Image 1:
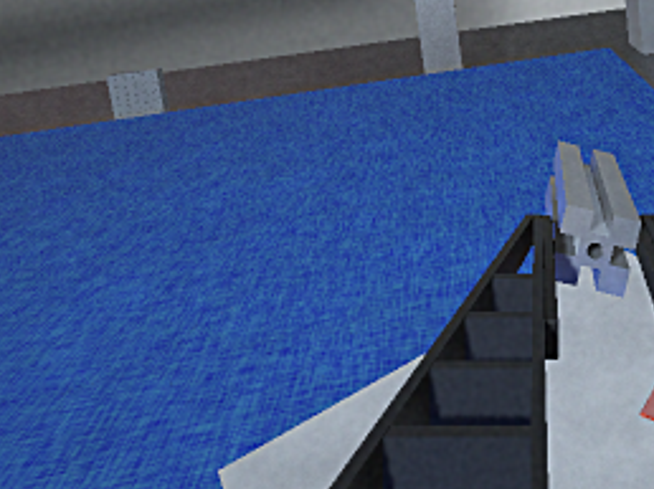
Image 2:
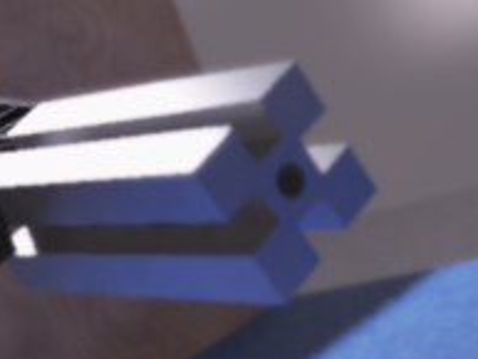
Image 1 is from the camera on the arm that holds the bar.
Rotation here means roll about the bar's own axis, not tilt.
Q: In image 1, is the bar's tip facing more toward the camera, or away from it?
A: Away

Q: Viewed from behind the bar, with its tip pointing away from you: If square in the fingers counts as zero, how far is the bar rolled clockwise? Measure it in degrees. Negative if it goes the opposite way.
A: 13.5

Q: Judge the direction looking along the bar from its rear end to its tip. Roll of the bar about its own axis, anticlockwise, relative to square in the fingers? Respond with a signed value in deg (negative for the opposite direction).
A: -13.5

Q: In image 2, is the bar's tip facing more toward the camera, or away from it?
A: Toward
